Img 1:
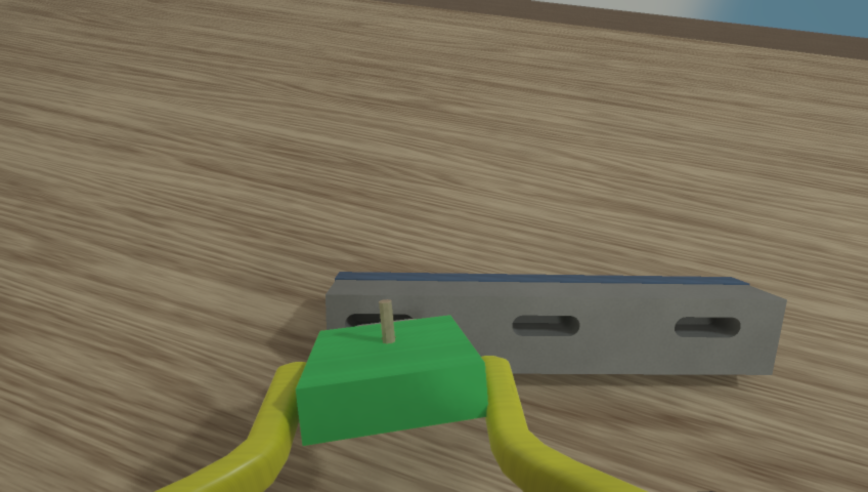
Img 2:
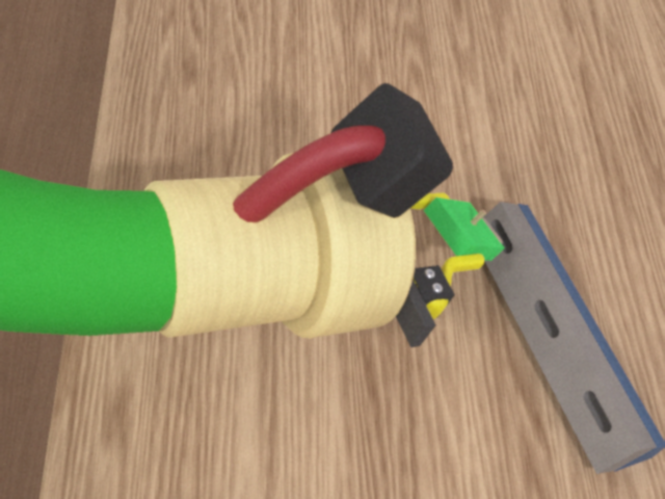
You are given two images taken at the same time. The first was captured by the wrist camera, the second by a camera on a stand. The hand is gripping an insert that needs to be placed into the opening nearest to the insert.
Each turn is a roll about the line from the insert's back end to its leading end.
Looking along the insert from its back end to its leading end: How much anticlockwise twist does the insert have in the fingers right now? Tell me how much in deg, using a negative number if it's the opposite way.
+3
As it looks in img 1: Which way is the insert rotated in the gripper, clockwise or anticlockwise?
Anticlockwise
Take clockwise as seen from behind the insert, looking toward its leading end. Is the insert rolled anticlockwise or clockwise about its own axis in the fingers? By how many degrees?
Anticlockwise, 3 degrees
